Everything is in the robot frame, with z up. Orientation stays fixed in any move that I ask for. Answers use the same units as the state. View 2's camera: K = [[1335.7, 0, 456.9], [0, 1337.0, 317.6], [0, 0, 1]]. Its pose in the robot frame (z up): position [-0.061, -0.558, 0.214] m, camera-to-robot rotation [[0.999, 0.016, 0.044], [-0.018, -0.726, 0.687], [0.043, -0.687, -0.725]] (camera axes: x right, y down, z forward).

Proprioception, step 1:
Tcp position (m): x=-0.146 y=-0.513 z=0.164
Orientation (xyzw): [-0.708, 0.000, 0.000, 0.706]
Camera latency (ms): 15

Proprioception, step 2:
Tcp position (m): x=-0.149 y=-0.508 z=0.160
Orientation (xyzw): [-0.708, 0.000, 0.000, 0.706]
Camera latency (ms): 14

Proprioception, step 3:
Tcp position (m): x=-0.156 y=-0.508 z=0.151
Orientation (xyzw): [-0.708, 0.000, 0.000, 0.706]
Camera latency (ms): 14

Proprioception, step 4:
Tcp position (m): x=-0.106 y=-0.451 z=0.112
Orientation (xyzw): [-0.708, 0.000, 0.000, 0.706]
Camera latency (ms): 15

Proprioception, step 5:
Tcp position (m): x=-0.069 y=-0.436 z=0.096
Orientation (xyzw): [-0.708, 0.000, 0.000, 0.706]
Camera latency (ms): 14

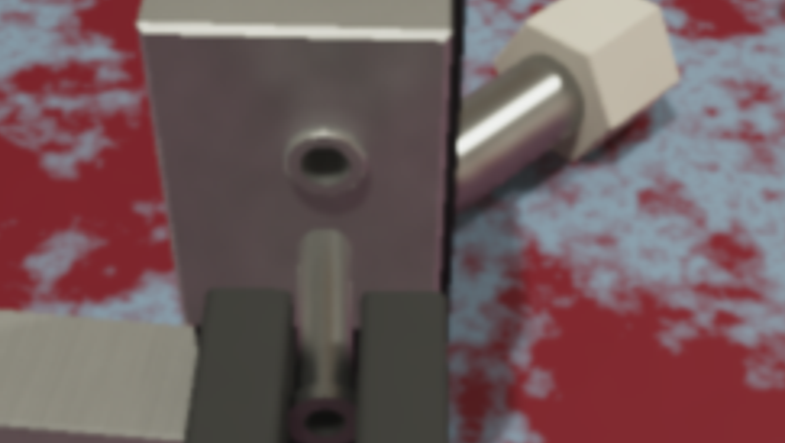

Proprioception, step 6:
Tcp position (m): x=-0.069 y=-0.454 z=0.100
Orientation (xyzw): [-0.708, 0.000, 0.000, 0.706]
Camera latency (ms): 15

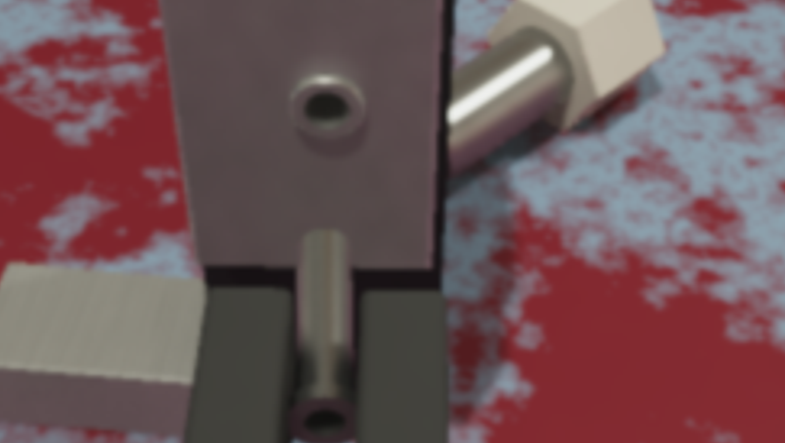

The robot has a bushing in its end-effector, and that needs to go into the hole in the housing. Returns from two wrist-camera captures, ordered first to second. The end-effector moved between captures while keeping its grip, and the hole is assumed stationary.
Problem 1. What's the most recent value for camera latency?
15 ms
